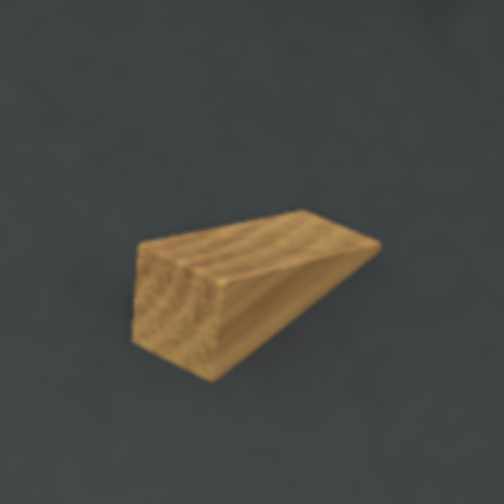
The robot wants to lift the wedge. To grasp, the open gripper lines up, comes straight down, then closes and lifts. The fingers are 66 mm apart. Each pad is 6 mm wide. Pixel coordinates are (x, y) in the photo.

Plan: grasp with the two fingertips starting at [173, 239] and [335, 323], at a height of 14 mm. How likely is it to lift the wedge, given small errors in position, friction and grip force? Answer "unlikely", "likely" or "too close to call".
likely
